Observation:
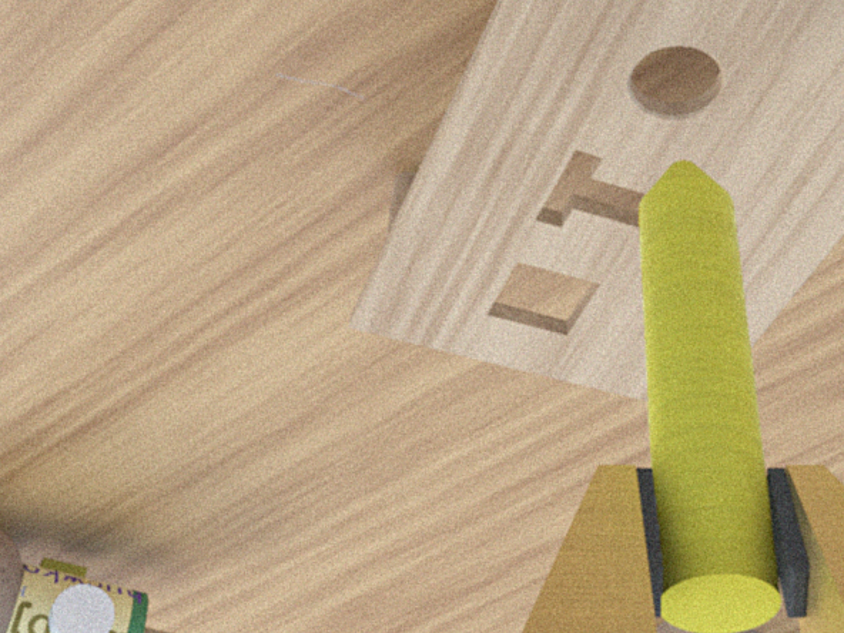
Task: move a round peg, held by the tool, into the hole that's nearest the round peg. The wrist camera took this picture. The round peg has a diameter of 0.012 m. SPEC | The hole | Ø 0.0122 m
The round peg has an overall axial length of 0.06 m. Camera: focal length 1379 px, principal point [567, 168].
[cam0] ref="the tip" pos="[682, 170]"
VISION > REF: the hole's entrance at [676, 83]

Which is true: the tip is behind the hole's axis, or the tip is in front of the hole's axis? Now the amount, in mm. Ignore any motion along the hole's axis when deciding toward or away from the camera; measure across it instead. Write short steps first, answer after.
Tip at [682, 170], hole at [676, 83]
Gap along the axis ≈ 11.5 mm
Pushed straight in, it lands at [677, 110]
Its miss has a component of 26.7 px away from the viewer
Scale that way ≈ 5.59 px/mm
Offset = 26.7 / 5.59 = 4.8 mm
Final answer: behind, 4.8 mm
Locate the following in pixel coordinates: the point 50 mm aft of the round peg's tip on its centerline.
[711, 513]
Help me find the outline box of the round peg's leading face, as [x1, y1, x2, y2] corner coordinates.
[667, 159, 697, 180]
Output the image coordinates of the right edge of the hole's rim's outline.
[722, 79]
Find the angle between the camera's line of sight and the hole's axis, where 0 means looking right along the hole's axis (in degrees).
41°
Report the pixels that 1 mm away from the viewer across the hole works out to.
5.7
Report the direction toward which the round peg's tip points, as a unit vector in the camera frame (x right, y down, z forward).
[0.00, -0.70, 0.71]
